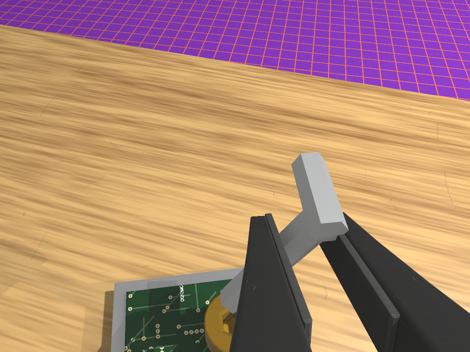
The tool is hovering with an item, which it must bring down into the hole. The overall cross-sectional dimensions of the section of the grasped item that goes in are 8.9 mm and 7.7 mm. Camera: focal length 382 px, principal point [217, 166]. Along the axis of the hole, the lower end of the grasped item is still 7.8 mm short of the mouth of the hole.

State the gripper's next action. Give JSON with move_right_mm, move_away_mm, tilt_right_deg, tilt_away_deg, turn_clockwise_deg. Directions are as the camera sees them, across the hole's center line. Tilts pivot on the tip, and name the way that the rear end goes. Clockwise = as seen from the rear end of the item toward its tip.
{"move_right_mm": 2.1, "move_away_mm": -3.3, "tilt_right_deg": -25, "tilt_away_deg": -5, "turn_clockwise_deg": -4}
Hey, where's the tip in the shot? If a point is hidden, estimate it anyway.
[230, 300]
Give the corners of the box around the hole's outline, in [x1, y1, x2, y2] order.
[222, 306, 249, 335]
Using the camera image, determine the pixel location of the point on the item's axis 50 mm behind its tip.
[327, 213]
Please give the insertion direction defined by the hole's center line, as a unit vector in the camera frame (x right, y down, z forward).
[0.00, 0.67, 0.75]
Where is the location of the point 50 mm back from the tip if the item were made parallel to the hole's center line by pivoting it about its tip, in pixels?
[236, 207]
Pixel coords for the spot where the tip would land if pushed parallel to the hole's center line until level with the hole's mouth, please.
[230, 309]
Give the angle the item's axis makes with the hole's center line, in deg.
25.3°
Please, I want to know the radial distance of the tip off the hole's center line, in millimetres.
3.9 mm
